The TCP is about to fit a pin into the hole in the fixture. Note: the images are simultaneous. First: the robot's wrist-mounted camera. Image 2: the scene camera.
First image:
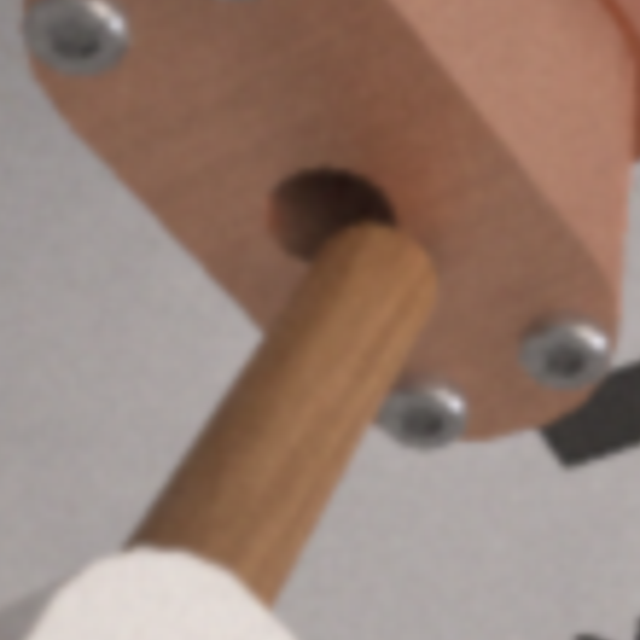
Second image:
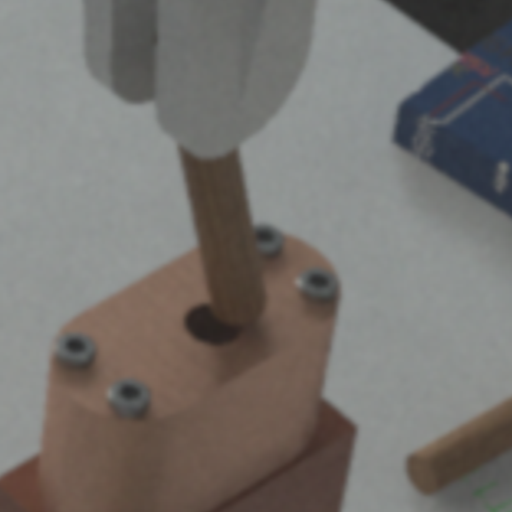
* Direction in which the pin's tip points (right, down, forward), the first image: [0.05, -0.37, 0.93]
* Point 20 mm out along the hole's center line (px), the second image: (229, 216)
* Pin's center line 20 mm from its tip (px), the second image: (221, 212)
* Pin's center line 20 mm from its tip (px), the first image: (278, 444)
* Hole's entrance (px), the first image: (330, 218)
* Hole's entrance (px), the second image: (213, 323)
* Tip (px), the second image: (239, 301)
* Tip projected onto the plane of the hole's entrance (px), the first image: (377, 268)
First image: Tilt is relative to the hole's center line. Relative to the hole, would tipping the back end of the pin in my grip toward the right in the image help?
Yes
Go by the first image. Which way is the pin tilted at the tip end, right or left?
Right
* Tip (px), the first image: (375, 281)
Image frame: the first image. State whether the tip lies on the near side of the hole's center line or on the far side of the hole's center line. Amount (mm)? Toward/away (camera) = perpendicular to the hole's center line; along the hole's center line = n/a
Far side, 3.2 mm
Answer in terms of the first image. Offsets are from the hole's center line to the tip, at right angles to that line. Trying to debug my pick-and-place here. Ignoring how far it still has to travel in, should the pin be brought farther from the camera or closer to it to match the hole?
Closer
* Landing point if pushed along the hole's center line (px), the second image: (238, 308)
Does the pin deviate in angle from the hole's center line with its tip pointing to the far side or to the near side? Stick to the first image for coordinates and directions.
Far side
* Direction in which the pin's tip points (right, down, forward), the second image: [0.16, 0.50, 0.85]
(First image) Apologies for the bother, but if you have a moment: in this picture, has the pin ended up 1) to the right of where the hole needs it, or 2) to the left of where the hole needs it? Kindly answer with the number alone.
1
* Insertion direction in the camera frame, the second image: [-0.07, 0.64, 0.77]
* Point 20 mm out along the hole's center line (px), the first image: (276, 454)
